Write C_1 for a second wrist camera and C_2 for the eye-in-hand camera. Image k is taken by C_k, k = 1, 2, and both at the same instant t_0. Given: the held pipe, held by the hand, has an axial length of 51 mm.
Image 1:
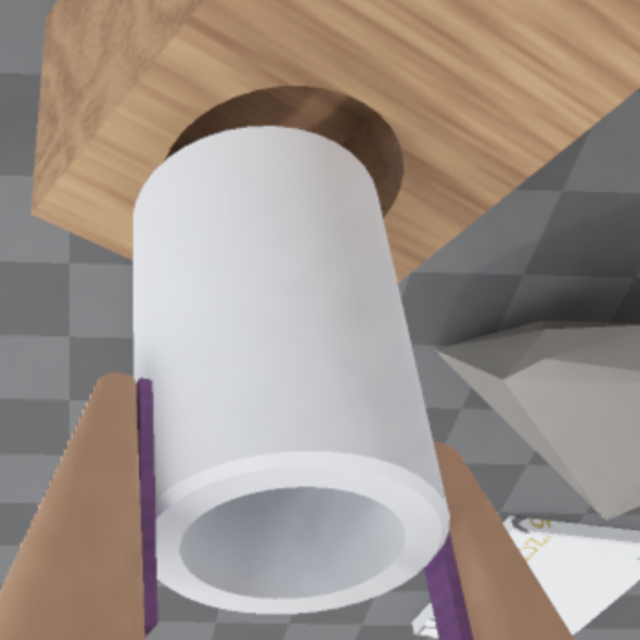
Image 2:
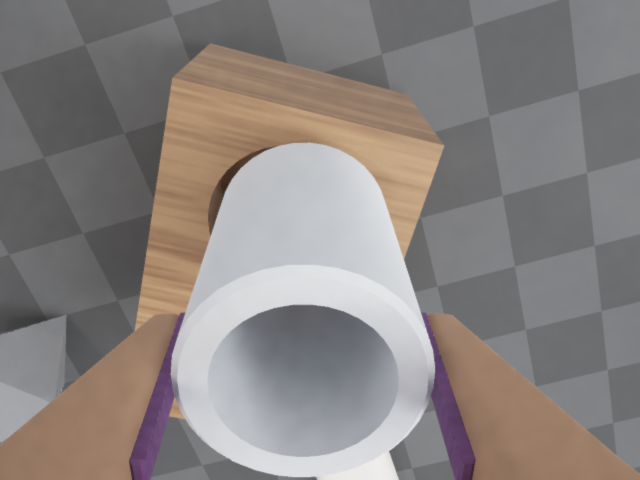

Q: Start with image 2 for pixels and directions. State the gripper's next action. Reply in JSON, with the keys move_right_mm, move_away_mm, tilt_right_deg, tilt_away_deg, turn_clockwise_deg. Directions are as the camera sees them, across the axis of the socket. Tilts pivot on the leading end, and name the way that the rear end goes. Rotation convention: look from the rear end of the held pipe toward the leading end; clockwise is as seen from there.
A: {"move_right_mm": -3.3, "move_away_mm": 2.8, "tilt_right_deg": 0, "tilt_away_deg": 0, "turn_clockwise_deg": 0}
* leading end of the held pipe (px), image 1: (254, 222)
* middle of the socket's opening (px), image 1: (280, 184)
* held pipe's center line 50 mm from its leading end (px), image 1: (290, 537)
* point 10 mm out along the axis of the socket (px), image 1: (287, 233)
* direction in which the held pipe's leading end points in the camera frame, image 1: [0.00, -0.75, 0.66]
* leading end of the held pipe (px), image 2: (303, 223)
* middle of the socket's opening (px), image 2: (288, 223)
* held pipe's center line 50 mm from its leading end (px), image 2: (303, 379)
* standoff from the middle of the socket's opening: 6.4 mm
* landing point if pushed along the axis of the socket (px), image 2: (303, 211)
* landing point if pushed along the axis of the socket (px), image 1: (251, 191)
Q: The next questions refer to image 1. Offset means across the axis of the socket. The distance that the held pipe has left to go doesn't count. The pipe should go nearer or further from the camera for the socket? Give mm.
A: Nearer, 0.6 mm.
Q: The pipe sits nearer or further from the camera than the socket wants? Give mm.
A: Further, 0.6 mm.
